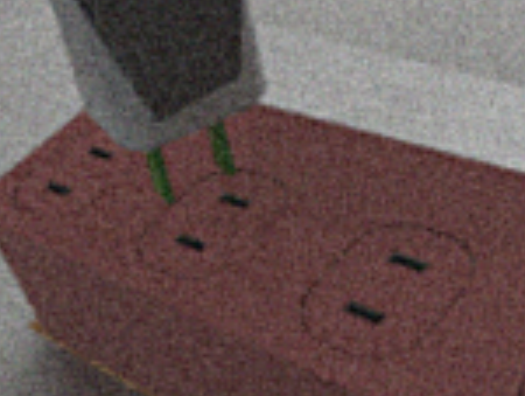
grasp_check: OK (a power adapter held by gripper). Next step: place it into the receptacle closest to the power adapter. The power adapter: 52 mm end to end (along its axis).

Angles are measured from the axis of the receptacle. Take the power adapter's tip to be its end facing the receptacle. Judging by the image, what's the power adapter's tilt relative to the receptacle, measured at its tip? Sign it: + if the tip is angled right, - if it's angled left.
-6°
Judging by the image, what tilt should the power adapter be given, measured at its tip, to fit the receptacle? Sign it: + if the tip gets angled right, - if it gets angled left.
6°
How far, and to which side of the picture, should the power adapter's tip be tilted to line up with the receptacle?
6° to the right
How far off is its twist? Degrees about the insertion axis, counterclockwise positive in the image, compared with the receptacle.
-20
